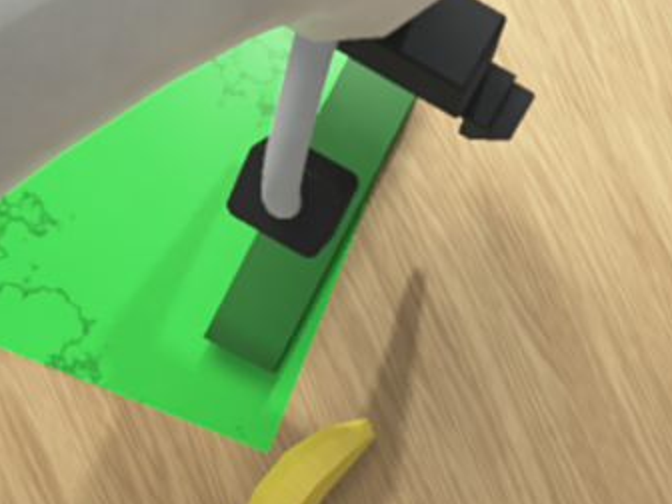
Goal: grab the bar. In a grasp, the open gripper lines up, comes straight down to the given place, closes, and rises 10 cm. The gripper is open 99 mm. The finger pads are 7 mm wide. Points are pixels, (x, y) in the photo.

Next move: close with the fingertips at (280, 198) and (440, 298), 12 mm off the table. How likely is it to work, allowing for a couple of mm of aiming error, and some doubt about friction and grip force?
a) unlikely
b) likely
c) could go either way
c
